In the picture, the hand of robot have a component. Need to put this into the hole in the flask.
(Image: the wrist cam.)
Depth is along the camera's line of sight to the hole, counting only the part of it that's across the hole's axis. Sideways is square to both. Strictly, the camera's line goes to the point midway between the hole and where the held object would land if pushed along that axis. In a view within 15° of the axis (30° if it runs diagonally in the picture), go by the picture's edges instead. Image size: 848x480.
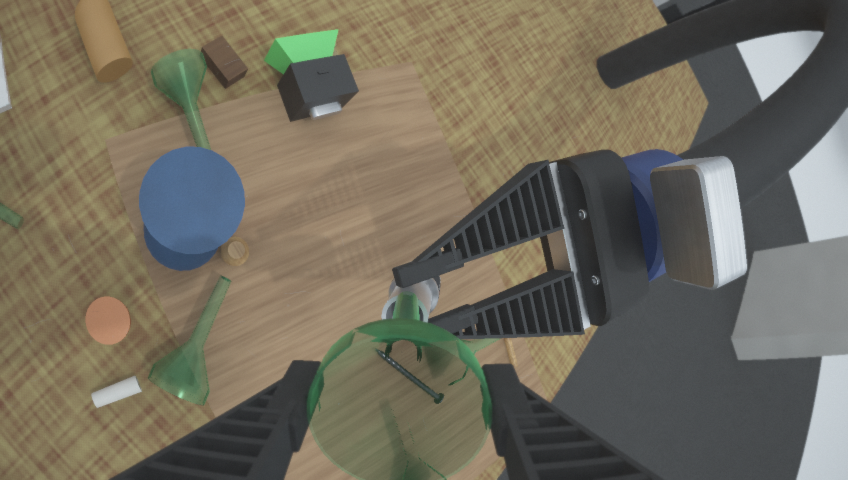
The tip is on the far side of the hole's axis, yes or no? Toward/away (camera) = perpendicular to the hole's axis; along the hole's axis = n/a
no
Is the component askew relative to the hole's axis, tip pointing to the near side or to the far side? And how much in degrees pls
near side, 3.4 deg
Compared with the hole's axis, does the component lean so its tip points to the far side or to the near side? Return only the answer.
near side
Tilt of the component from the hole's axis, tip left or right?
left
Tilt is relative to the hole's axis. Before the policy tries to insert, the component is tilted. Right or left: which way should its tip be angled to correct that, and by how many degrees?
Right, 5.8 degrees
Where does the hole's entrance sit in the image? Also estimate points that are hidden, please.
(404,317)
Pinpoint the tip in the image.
(407,301)
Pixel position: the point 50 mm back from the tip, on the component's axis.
(403,355)
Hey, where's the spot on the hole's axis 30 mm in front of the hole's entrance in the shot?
(395,340)
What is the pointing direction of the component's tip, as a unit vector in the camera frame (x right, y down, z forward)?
[-0.01, -0.19, 0.98]
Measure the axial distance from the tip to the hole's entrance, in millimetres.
0.7 mm
